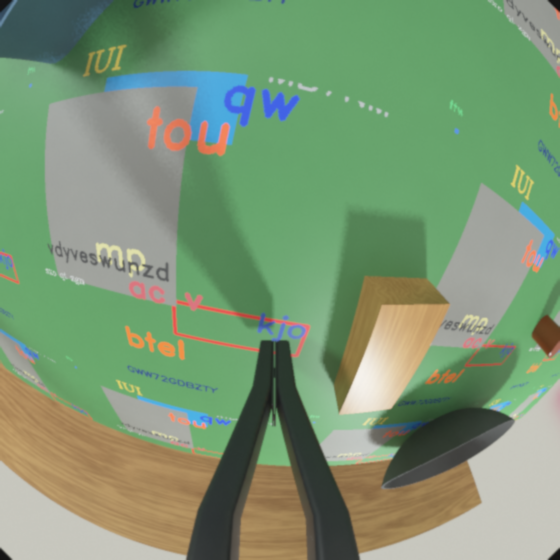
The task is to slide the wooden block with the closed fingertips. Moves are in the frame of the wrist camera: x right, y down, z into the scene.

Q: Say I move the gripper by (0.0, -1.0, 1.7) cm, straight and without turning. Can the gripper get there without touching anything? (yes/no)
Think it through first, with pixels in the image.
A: Path of the gripper's tip: (274, 354) to (275, 329)
Height above the table: 1.4 cm to -0.6 cm
After 1.4 cm, a finger hits the table at (276, 322).
Answer: no
